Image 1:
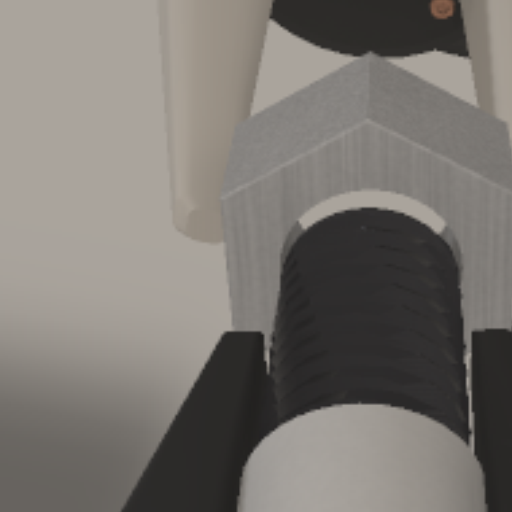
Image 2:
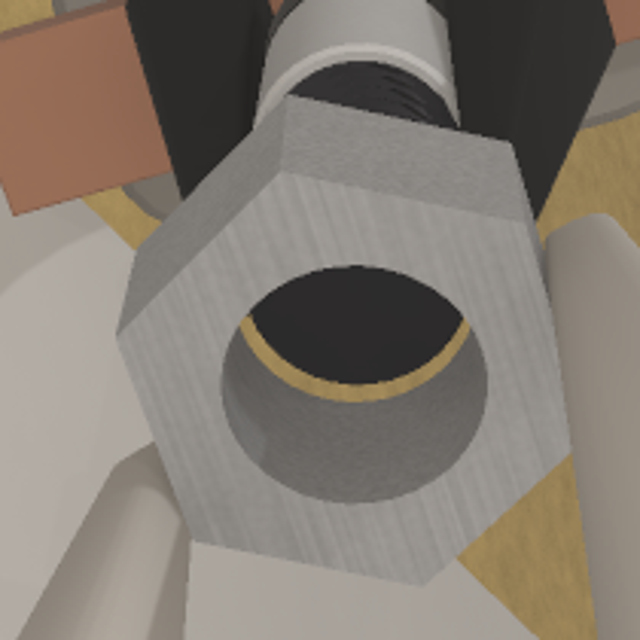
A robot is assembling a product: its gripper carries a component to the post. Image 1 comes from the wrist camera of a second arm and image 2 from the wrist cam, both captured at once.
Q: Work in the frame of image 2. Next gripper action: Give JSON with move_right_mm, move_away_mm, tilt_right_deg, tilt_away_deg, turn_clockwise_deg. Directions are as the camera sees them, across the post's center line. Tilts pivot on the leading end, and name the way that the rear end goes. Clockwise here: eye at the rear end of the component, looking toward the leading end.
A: {"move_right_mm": 0.1, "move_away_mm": 0.0, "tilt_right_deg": -1, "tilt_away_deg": -1, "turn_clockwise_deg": 0}
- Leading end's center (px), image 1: [371, 269]
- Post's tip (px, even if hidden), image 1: [370, 278]
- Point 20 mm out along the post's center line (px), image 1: [373, 184]
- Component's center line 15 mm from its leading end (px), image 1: [373, 200]
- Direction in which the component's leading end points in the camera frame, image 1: [0.03, 0.55, -0.83]
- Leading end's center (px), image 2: [355, 293]
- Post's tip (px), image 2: [357, 284]
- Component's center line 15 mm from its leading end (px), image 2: [354, 375]
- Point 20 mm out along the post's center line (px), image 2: [353, 390]
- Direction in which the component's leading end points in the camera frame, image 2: [0.00, -0.37, 0.93]
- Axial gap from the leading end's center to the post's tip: 2 mm
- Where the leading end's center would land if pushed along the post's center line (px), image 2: [355, 284]
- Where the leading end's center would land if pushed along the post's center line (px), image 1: [371, 278]
